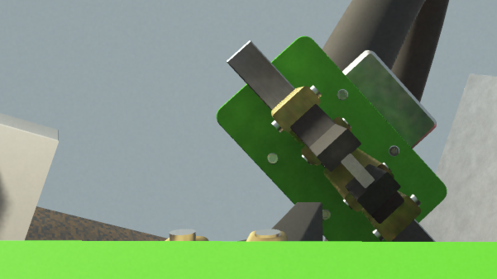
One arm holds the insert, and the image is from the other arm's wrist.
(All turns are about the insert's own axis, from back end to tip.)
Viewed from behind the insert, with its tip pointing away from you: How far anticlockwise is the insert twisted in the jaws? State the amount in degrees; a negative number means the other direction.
-0.1
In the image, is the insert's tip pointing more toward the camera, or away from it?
toward
